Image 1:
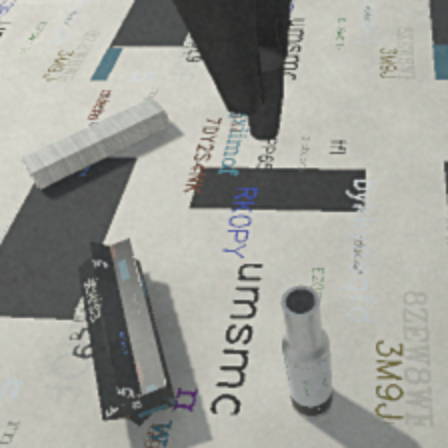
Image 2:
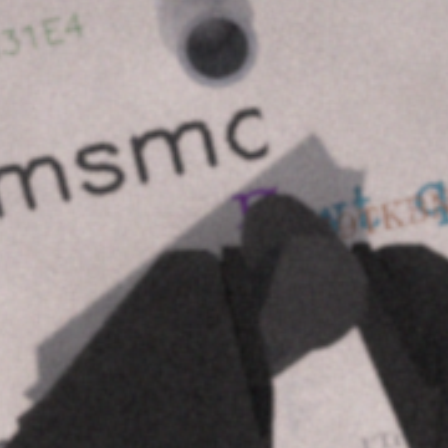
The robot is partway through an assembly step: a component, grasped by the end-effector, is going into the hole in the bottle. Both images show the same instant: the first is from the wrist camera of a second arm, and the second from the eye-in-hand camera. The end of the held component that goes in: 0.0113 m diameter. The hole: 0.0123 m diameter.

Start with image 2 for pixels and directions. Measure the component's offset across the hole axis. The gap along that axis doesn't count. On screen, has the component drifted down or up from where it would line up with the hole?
Down

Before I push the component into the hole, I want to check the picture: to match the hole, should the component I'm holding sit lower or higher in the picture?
higher

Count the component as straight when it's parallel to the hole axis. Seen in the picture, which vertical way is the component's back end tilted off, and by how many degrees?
Up, 5°

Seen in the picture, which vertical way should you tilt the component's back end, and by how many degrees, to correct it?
Down, 5°
